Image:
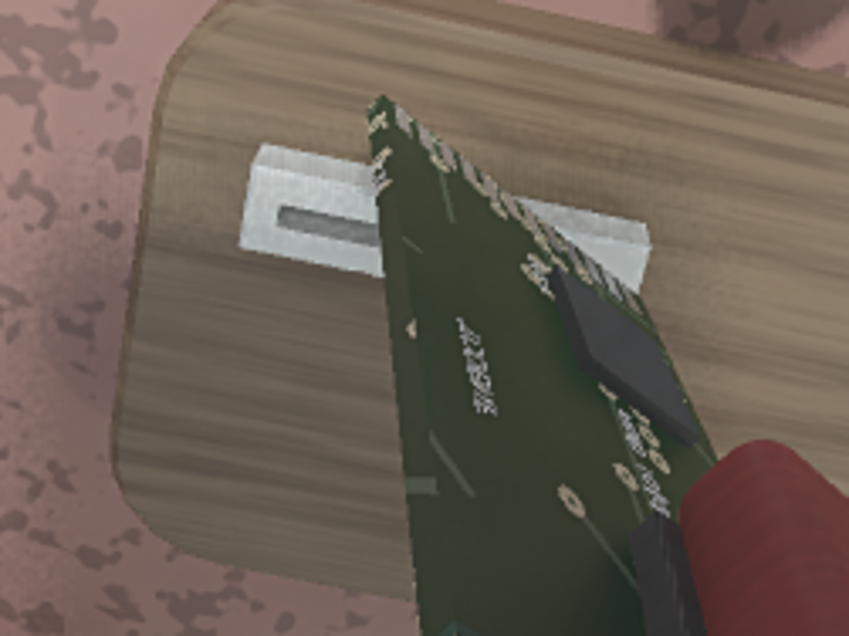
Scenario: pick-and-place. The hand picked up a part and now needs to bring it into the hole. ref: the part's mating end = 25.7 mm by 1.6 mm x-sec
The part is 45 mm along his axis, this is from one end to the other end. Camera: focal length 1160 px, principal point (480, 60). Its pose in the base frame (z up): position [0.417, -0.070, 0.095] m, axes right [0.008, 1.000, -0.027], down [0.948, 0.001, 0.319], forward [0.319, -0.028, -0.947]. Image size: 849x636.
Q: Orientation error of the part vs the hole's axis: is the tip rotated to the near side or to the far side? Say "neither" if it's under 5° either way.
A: neither
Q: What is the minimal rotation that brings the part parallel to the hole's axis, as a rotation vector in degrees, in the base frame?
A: [9, -2, 0]
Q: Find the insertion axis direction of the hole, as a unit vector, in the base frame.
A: [0.00, 0.00, -1.00]
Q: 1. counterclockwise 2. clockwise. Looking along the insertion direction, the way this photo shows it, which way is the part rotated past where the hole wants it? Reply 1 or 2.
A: 2
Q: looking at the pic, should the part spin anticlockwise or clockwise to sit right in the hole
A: anticlockwise
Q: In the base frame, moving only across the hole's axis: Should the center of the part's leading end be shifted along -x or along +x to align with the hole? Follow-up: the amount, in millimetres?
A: +x, 6 mm
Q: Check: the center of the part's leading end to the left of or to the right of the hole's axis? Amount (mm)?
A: Right, 5 mm
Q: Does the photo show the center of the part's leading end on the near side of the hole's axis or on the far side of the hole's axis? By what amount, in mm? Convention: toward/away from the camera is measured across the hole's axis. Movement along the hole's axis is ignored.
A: Near side, 7 mm
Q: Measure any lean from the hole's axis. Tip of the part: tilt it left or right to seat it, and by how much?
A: Right by 9°
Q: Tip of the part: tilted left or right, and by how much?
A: Left by 9°
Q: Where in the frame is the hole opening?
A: (443, 249)
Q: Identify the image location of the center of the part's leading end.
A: (510, 207)
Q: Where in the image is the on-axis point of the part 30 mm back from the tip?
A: (608, 506)
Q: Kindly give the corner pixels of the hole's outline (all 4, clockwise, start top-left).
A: (279, 203), (610, 272), (603, 294), (275, 226)
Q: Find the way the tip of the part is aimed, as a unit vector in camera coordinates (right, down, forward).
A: [-0.13, -0.35, 0.93]
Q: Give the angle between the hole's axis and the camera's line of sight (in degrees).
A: 28°
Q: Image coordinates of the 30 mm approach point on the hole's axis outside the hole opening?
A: (410, 517)
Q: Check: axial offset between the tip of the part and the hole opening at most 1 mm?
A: No
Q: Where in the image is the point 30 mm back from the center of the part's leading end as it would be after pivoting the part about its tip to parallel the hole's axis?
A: (508, 488)
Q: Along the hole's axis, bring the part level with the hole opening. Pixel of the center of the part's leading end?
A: (510, 175)
